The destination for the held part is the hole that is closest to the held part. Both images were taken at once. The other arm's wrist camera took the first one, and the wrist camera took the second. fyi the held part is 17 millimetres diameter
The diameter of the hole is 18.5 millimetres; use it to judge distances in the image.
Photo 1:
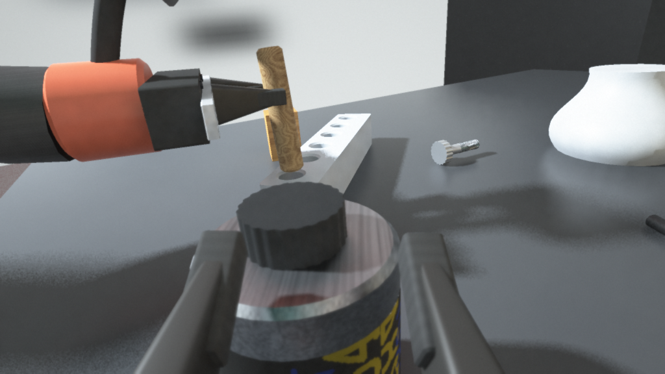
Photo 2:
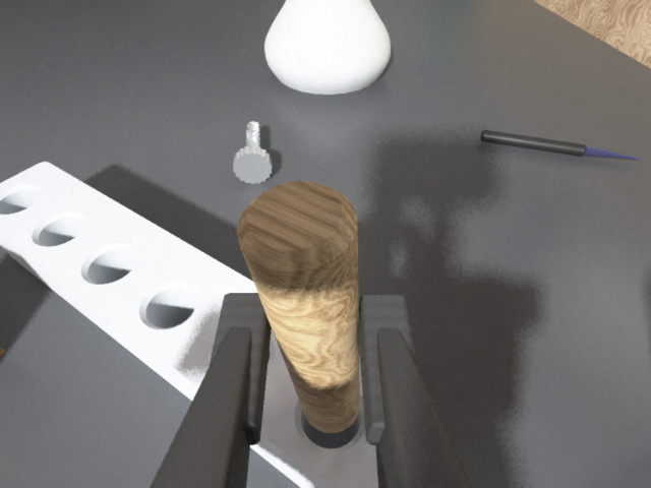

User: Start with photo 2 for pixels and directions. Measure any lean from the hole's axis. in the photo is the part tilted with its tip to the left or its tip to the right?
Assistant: right
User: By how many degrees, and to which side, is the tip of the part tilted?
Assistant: 4° to the right
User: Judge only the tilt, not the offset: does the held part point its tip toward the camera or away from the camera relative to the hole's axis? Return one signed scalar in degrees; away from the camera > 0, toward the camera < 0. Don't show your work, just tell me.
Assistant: 3
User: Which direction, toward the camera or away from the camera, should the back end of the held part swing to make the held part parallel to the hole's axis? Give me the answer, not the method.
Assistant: Away
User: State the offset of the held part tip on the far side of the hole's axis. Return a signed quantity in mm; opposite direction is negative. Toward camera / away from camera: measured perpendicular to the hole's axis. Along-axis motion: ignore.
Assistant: 1.6
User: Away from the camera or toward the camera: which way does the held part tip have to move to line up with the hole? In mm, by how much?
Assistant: Toward, 1.6 mm
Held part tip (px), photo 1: (292, 169)
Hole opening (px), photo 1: (291, 174)
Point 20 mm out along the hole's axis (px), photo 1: (287, 147)
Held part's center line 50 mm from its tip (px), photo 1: (278, 99)
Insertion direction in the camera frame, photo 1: [0.08, 0.91, 0.40]
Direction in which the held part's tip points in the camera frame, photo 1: [0.15, 0.93, 0.35]
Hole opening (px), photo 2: (330, 414)
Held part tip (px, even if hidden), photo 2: (331, 404)
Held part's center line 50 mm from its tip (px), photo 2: (316, 326)
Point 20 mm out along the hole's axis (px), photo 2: (331, 387)
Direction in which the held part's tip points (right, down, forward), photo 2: [0.07, 0.63, 0.77]
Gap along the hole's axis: 3.5 mm
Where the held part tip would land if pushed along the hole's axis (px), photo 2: (331, 408)
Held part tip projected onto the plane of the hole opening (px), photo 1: (293, 173)
